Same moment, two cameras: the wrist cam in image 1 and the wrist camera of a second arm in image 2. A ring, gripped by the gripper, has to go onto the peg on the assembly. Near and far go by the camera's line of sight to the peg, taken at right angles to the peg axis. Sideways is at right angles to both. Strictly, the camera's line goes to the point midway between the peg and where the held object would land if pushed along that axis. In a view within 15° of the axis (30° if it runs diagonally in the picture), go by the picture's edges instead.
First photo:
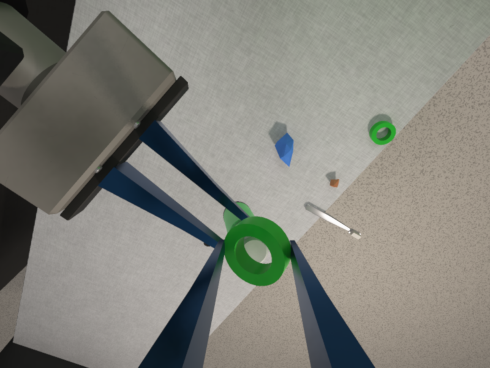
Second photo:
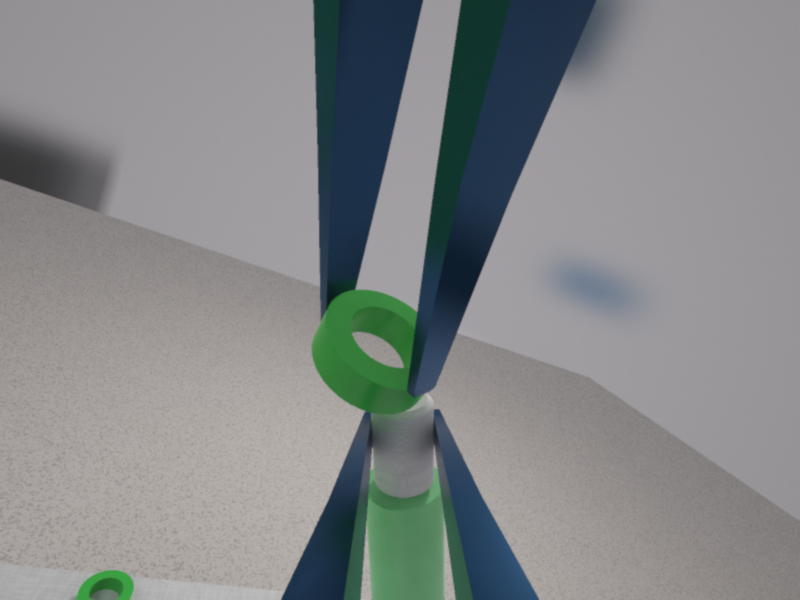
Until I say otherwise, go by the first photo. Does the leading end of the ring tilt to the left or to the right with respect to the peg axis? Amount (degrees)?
Right, 35°
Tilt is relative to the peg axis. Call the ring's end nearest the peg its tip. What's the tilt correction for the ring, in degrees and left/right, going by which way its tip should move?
35° left
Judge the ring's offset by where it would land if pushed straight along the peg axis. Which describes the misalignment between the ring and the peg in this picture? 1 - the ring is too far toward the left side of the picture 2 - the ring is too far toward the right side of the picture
2
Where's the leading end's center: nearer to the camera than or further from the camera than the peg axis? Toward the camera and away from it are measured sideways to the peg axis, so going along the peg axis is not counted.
Nearer
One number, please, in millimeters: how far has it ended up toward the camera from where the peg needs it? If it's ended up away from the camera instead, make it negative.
+10.4 mm
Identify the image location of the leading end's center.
(260,245)
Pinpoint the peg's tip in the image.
(253,252)
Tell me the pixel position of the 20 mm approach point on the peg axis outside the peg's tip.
(259,265)
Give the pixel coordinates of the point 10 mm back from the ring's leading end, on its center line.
(254,253)
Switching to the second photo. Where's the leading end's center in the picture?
(370,360)
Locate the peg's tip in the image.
(401,398)
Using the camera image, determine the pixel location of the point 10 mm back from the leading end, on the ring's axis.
(383,341)
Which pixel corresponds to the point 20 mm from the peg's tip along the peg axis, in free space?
(400,344)
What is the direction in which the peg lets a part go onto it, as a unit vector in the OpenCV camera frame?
[0.03, 0.96, 0.27]
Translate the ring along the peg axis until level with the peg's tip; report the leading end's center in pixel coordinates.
(373,409)
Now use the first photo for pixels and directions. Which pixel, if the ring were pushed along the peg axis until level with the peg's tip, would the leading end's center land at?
(255,236)
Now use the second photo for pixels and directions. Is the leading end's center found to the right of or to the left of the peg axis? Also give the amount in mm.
Left, 9.9 mm
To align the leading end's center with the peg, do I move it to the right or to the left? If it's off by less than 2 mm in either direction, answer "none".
Right
